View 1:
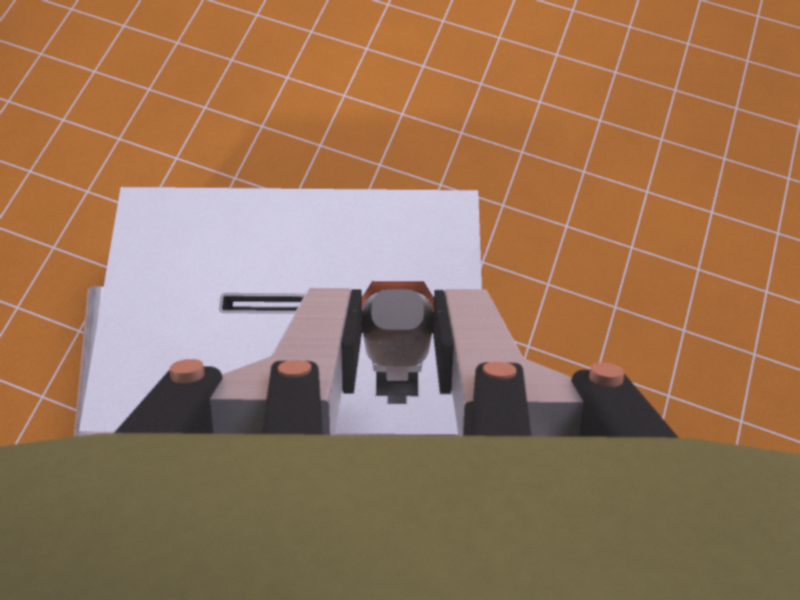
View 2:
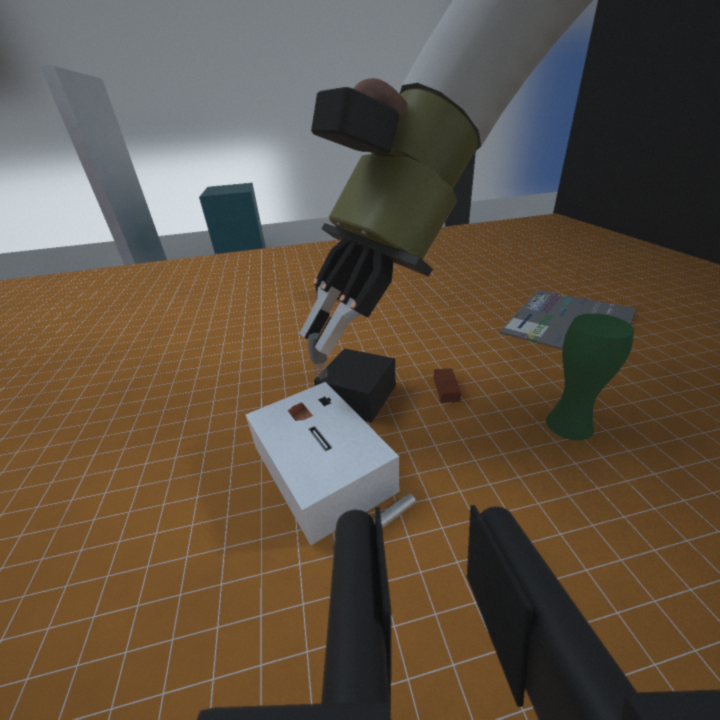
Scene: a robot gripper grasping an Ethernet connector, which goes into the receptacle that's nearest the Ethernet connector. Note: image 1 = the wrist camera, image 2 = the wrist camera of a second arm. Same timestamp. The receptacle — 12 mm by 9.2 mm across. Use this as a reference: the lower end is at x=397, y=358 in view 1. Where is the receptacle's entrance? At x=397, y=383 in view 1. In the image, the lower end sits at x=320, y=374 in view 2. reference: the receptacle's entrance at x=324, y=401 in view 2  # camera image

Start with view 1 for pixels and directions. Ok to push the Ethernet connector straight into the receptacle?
Yes. It's lined up and straight, so guide it straight in.
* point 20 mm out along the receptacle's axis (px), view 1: x=397, y=366
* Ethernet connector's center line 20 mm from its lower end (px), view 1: x=397, y=334
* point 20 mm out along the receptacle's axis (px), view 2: x=321, y=382
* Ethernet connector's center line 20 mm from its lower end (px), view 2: x=317, y=354
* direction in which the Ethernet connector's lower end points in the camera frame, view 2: [0.05, 0.83, 0.56]
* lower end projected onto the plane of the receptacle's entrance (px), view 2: x=324, y=401
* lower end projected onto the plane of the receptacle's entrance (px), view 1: x=397, y=384
